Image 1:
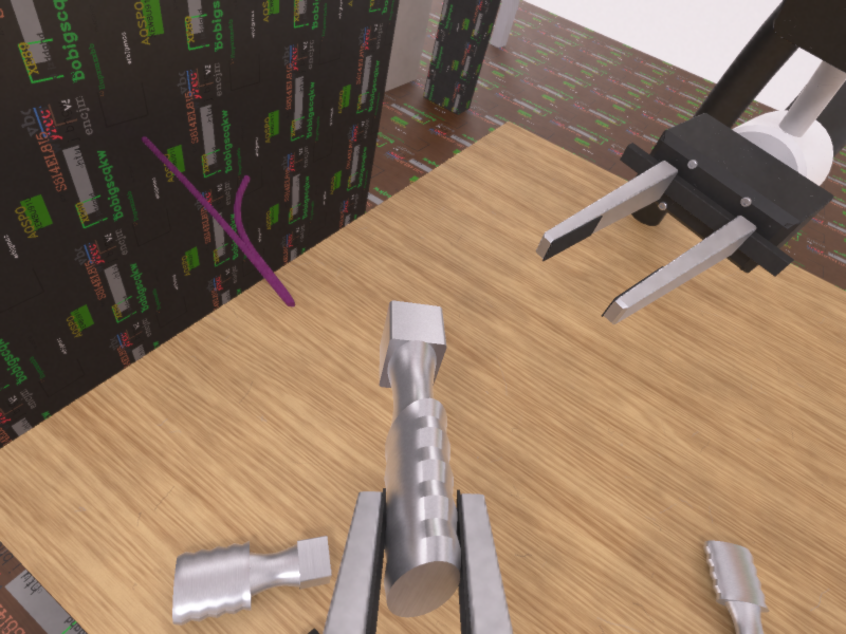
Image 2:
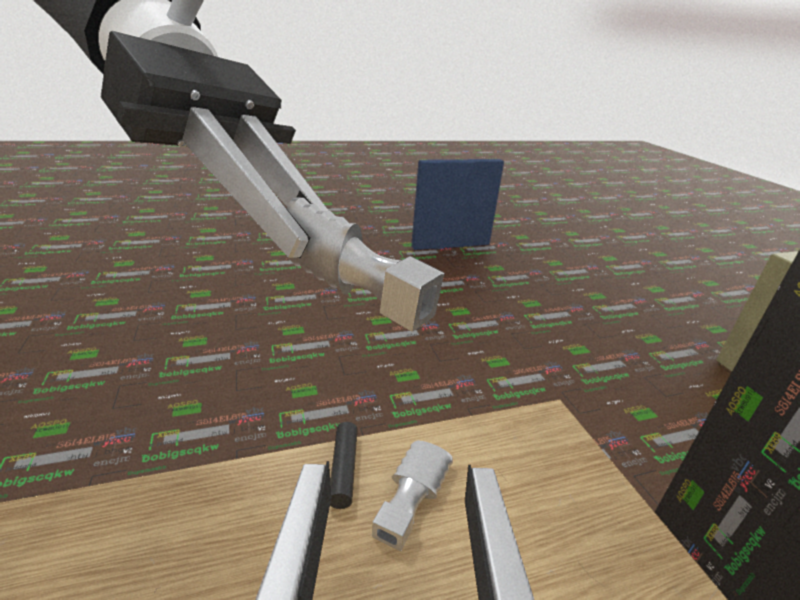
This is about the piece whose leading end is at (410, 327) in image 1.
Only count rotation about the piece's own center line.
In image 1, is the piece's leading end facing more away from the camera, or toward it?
away
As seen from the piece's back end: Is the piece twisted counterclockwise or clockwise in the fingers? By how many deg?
clockwise, 12°
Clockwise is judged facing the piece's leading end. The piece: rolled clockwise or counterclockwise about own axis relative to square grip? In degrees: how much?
counterclockwise, 12°
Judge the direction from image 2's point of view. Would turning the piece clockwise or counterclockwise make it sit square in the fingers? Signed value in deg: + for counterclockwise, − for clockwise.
-12
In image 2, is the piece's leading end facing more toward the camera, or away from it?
toward
